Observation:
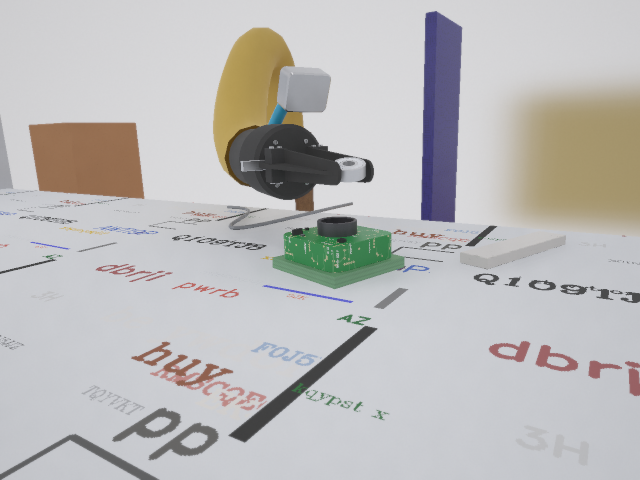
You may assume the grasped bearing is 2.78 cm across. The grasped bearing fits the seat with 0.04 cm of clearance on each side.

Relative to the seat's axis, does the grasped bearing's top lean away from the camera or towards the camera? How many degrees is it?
towards, 19 degrees
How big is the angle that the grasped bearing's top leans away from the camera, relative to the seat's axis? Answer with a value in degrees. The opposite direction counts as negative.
-19
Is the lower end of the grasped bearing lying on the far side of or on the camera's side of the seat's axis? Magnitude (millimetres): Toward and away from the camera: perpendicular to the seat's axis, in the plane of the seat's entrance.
Hard to tell from this view: somewhere between 10 mm to the camera's side and 9 mm to the far side. A closer look or another angle would help.
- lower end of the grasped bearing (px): (349, 175)
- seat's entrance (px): (337, 219)
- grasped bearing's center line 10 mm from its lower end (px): (348, 164)
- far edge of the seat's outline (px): (337, 216)
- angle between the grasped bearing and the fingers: 104 degrees
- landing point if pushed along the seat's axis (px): (349, 220)
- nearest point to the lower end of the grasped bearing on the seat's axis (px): (336, 175)
